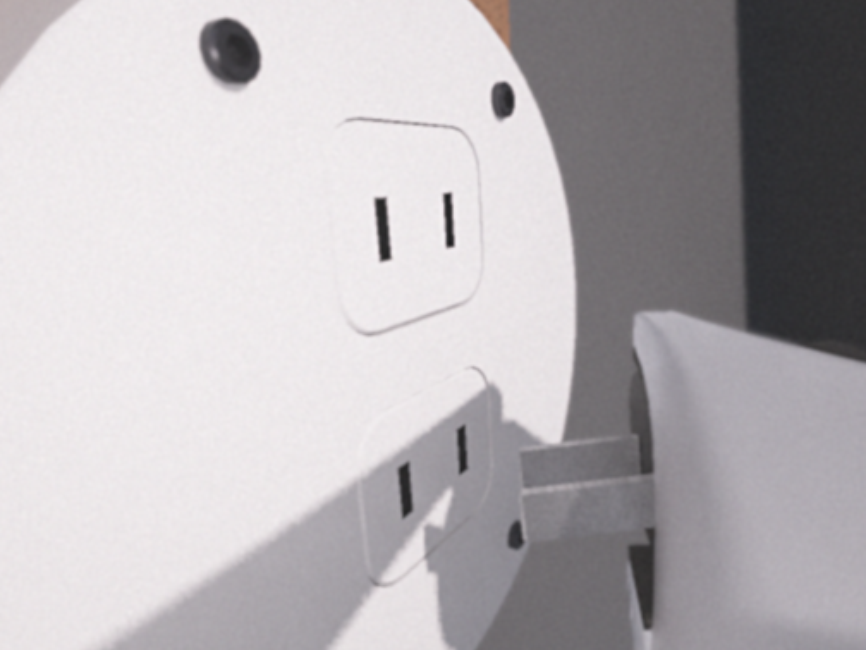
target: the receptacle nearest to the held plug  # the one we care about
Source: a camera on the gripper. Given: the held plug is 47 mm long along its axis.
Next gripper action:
Tilt the held plug's rear end 18.9° toward the bottom of the picture and 23.5° toward the viewer, pivoting on its tip. Shift the held plug 0.5 mm toward the top of the picture and 2.7 mm toward the viewer. Then guide it straight in.
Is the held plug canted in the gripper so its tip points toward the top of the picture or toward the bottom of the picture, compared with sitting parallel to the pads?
Down
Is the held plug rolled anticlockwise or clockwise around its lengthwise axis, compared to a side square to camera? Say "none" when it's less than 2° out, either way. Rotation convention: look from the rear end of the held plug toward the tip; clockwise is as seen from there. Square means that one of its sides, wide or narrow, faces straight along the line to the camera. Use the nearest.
Anticlockwise
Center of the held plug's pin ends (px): (520, 491)
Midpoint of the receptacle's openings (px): (435, 468)
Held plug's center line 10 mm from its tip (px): (596, 482)
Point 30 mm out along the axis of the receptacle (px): (654, 517)
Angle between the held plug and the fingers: 93.7°
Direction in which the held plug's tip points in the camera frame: [-0.99, 0.11, -0.06]
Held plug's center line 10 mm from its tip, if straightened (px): (591, 508)
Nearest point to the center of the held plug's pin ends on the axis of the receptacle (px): (512, 485)
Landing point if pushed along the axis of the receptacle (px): (445, 474)
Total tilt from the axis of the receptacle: 29.9°
